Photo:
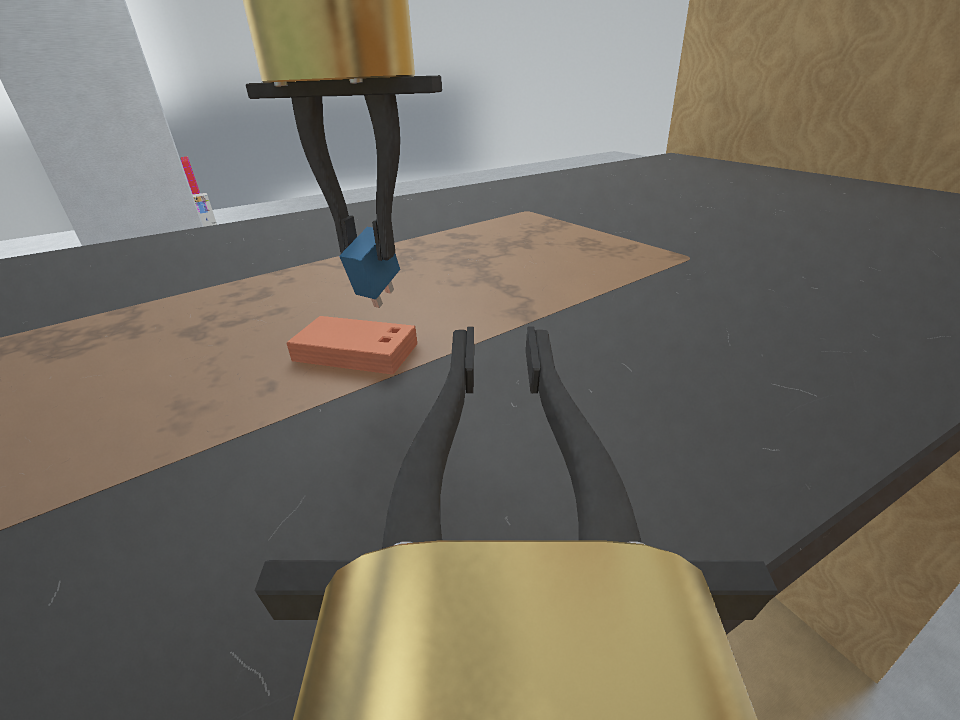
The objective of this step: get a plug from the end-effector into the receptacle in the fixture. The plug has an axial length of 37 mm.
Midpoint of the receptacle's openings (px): (389, 334)
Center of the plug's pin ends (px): (384, 298)
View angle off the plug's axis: 51°
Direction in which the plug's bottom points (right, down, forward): [0.12, 0.64, 0.76]
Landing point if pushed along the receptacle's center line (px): (391, 344)
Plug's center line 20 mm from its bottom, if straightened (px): (378, 263)
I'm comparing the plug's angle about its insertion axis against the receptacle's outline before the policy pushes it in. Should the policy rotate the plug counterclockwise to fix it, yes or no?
Yes.
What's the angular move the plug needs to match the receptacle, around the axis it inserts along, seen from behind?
10 degrees counterclockwise
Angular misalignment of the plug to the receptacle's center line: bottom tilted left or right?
Right
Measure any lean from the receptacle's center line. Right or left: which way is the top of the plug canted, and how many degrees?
Left, 9 degrees
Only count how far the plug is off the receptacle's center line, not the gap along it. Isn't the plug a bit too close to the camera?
Yes
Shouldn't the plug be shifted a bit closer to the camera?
No
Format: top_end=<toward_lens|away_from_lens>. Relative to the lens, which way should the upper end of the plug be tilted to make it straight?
top_end=away_from_lens
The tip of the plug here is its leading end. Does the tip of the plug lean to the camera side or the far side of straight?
It leans to the far side, by 16°.
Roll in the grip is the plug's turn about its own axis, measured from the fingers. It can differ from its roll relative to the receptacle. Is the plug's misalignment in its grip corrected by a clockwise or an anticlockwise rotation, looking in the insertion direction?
Anticlockwise
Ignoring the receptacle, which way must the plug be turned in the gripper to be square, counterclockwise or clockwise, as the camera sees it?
It must be turned counterclockwise in the gripper.
